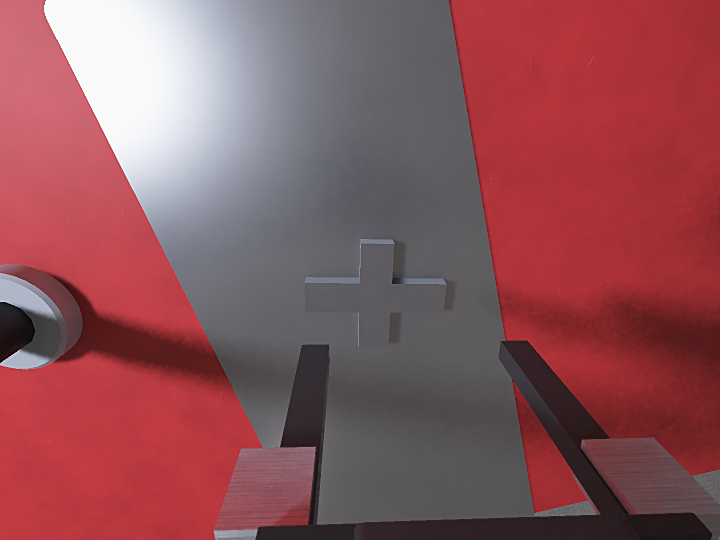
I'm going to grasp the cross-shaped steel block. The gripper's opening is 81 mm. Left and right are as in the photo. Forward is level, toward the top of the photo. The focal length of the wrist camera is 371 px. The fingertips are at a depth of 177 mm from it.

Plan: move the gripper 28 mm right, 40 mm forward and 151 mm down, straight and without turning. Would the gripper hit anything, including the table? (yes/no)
yes
